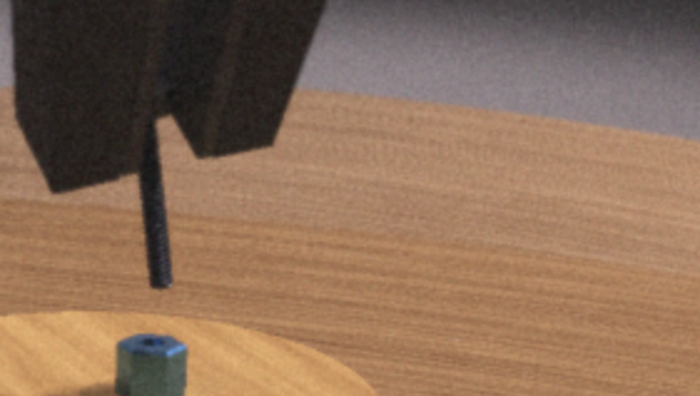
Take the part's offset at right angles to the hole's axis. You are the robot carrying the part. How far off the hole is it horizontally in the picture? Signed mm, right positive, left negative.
+1 mm
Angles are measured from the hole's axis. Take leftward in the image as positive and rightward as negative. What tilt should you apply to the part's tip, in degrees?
7°
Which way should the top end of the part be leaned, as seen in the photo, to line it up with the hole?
Right
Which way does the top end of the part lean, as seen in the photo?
Left
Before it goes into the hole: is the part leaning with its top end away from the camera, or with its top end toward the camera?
toward
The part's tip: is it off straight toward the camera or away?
Away, by 9°.
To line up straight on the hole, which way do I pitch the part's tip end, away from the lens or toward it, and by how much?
Toward the lens, 9°
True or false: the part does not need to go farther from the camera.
False
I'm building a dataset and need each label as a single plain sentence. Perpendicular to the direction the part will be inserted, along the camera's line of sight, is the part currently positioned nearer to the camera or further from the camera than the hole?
It is positioned nearer to the camera.
